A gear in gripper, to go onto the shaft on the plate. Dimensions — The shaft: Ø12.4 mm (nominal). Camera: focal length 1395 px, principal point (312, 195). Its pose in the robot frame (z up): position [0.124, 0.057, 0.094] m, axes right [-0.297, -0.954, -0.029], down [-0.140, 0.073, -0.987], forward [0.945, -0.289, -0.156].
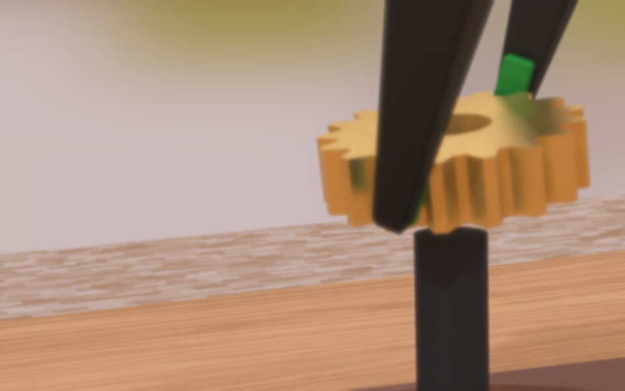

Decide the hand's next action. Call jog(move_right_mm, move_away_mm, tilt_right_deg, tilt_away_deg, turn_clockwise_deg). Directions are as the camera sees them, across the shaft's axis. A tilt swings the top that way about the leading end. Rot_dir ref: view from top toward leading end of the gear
jog(-0.9, -2.7, 4, 8, 0)

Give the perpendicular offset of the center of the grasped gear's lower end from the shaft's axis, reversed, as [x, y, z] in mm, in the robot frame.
[-2.1, 1.9, 0.0]

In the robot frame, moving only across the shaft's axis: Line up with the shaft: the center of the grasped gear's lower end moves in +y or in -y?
+y

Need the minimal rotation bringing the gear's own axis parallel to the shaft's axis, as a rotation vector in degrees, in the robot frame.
[7, 6, 0]
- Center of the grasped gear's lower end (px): (455, 189)
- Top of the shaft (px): (450, 233)
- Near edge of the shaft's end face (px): (450, 240)
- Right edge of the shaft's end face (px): (488, 232)
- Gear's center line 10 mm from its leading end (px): (450, 131)
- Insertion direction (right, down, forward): [0.03, 0.99, 0.16]
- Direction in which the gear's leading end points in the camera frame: [0.12, 0.95, 0.29]
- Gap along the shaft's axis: 7.0 mm
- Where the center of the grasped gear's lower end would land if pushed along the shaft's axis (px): (456, 230)
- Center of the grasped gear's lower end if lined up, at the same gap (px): (450, 191)
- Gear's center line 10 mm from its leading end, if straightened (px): (455, 129)
